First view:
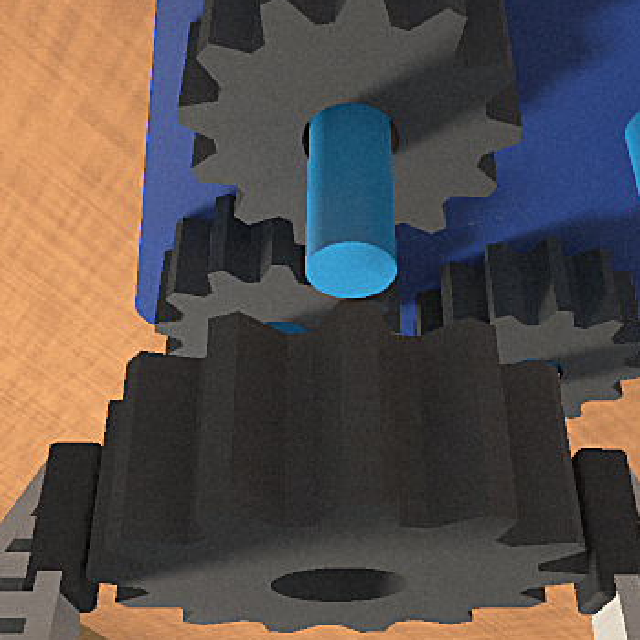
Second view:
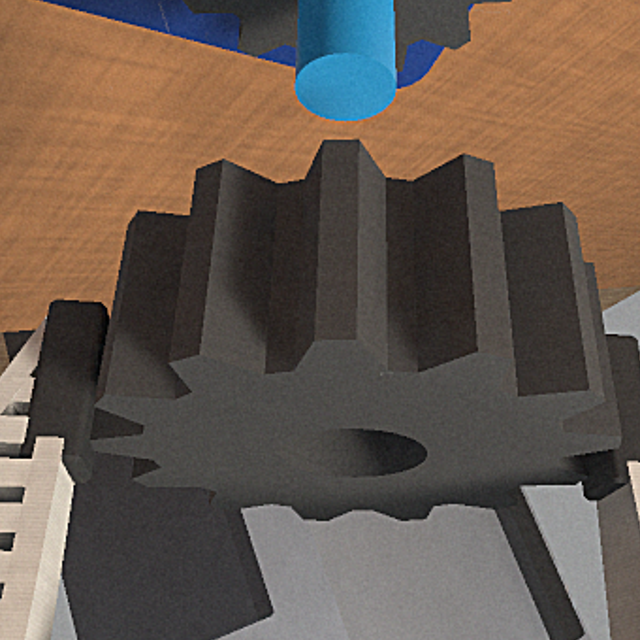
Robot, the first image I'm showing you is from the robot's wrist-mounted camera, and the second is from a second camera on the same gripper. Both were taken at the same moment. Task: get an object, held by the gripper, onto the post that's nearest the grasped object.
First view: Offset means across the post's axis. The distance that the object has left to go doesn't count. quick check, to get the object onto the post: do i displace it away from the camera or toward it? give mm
away from the camera, 4.5 mm
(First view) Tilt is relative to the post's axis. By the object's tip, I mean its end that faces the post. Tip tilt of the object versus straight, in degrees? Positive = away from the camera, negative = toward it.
-2°
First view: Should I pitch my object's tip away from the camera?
Yes.
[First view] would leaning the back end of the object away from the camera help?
no
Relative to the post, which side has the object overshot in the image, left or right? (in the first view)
Left
